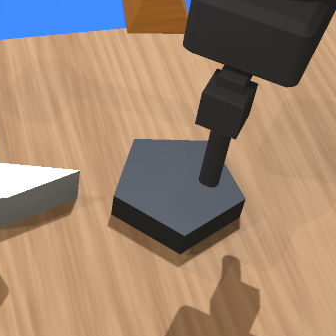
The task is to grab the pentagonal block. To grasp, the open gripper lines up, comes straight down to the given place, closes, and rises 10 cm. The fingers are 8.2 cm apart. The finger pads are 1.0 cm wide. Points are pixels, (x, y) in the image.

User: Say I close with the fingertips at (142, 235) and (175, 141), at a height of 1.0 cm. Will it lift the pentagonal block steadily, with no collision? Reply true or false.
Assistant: true
